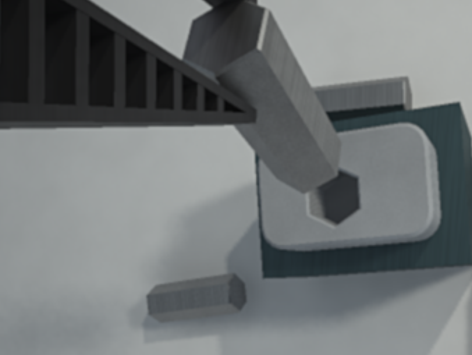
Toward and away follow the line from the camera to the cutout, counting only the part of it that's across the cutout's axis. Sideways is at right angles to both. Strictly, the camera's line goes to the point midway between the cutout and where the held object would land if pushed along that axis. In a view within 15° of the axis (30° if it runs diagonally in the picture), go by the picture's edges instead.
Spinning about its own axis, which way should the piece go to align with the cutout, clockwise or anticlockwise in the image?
It should go anticlockwise.
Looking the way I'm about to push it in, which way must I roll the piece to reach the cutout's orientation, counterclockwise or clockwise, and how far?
Counterclockwise, 5°.
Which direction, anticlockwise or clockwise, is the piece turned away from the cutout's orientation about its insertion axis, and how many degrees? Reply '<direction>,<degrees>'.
clockwise,5
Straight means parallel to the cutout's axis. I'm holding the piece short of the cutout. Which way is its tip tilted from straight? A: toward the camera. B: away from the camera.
A
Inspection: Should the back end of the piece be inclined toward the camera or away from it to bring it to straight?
The back end should be inclined 10° toward the camera.
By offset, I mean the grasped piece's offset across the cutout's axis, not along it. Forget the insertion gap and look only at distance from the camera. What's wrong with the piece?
Too close to the camera.
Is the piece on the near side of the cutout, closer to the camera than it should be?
Yes
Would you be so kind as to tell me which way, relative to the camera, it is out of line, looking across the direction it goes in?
Toward the camera
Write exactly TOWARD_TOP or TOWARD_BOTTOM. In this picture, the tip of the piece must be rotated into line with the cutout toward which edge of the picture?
TOWARD_TOP
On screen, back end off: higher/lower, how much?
Higher, 18°
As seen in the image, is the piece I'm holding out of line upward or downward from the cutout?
upward
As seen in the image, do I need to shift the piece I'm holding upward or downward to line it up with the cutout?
downward
